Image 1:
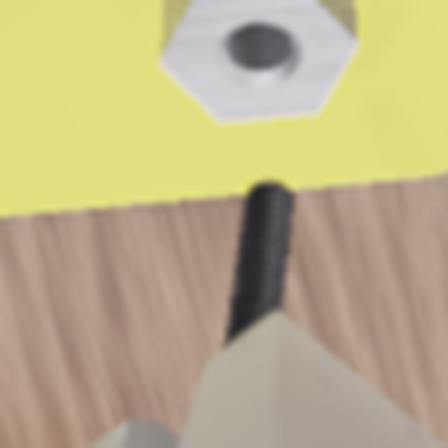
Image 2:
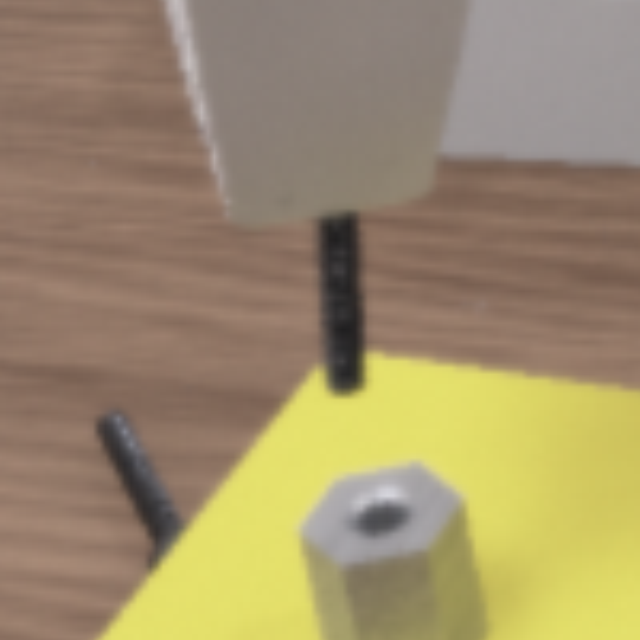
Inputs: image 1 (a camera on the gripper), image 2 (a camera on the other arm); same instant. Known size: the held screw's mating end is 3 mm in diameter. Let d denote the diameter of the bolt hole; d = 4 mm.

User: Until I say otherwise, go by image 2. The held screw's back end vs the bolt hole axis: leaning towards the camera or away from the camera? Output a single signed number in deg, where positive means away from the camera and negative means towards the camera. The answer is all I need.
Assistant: 0.4
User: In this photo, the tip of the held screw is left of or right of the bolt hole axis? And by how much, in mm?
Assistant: left, 1 mm
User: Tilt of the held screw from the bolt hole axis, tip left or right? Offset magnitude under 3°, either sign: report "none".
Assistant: left
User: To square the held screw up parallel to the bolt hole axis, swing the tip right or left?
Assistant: right
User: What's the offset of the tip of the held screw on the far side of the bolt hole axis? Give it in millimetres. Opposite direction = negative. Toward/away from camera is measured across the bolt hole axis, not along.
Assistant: 0
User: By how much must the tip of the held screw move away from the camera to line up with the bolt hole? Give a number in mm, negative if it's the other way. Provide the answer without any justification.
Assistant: 0
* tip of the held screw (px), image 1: x=270, y=196
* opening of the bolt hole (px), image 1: x=258, y=54
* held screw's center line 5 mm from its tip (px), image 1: x=262, y=256
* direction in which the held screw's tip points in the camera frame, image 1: [0.04, -0.46, 0.88]
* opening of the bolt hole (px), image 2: x=380, y=512
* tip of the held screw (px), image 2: x=345, y=385
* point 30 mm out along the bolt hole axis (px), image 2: x=307, y=154
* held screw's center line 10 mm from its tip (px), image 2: x=339, y=261
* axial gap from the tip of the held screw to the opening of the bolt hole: 11 mm
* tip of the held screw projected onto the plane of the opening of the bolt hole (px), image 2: x=372, y=517
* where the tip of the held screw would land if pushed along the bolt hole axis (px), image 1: x=269, y=56
